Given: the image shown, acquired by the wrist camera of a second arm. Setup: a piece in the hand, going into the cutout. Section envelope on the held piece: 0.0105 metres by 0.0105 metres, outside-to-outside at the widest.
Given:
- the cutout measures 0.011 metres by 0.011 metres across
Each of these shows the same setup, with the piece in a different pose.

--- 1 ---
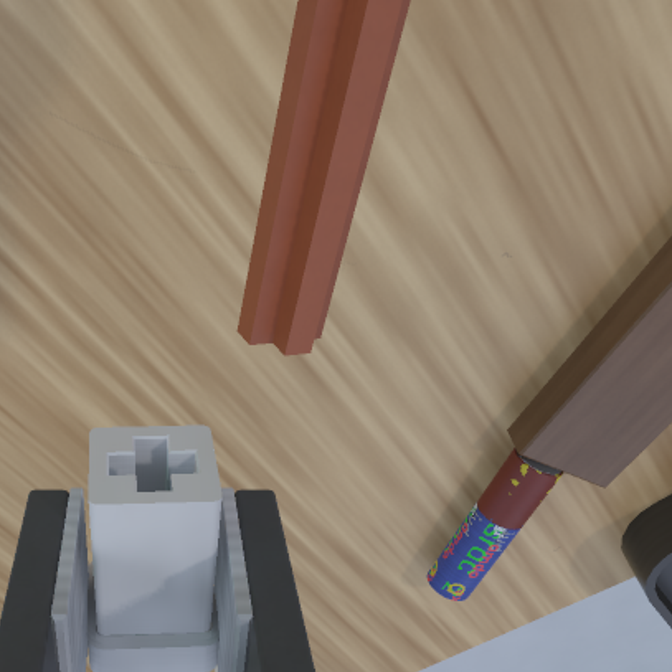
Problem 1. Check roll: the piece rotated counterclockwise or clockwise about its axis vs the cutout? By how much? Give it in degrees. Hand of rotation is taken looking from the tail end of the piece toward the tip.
18 degrees counterclockwise
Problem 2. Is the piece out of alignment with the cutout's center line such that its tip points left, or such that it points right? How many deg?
5 degrees left
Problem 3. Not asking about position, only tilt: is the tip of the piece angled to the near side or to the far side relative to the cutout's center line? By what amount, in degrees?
1 degree to the near side

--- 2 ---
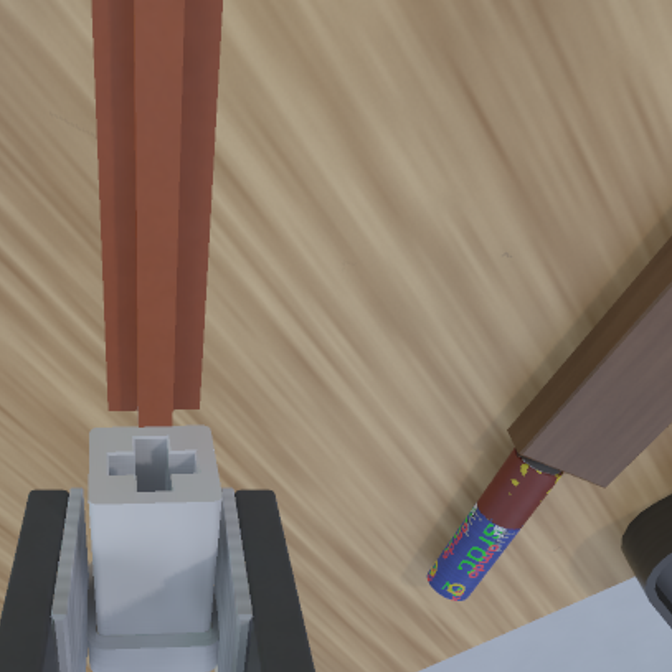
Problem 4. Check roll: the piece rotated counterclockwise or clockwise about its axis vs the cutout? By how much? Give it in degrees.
0 degrees
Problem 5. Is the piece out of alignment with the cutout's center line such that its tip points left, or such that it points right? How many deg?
0 degrees
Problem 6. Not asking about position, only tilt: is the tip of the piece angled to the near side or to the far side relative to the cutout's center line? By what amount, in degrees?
0 degrees

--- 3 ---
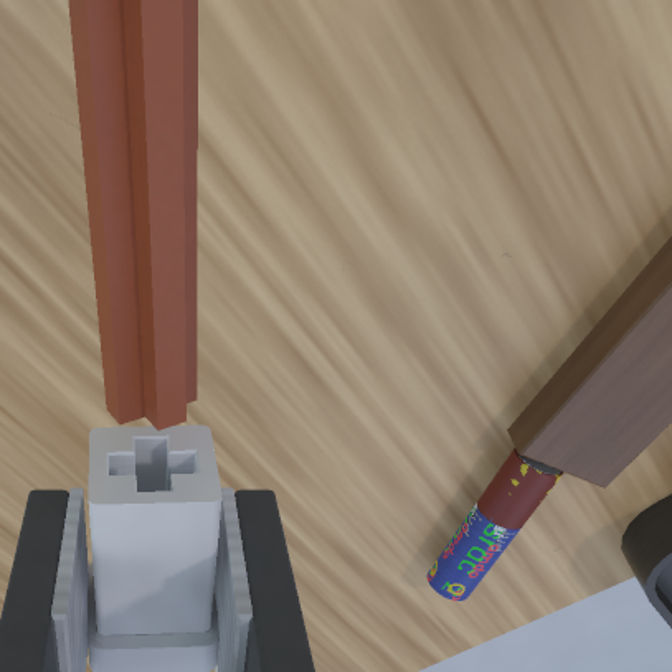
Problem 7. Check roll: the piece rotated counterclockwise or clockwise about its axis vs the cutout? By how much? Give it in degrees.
24 degrees counterclockwise
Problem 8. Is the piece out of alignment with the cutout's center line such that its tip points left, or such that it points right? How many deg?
3 degrees right
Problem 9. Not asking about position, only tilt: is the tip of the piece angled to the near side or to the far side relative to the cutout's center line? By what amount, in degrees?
0 degrees

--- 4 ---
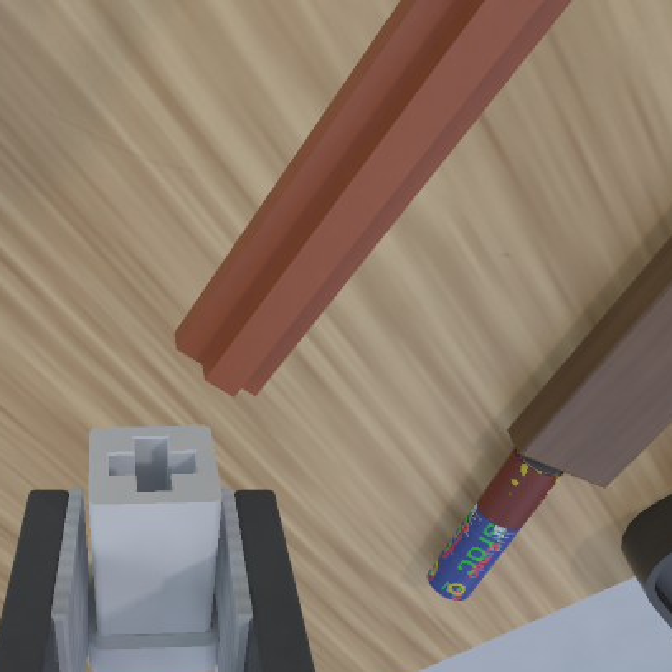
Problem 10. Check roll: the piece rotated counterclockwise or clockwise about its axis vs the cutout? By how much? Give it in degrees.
2 degrees clockwise
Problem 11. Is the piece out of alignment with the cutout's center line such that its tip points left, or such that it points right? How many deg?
32 degrees left
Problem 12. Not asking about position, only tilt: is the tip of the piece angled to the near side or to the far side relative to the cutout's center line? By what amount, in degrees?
5 degrees to the near side

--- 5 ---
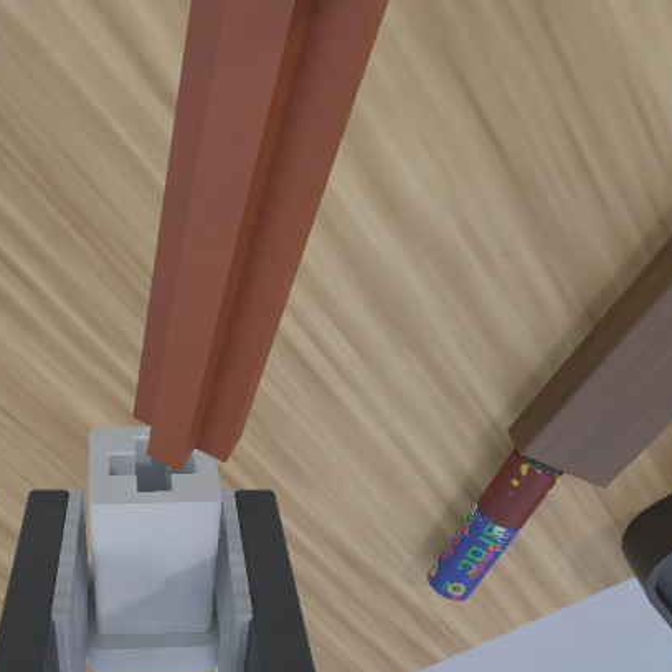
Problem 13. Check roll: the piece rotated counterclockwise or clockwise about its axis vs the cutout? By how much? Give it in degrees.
30 degrees clockwise
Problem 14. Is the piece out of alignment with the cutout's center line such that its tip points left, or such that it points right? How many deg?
7 degrees left
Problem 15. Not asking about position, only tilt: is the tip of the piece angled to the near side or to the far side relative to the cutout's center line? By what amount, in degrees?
16 degrees to the far side
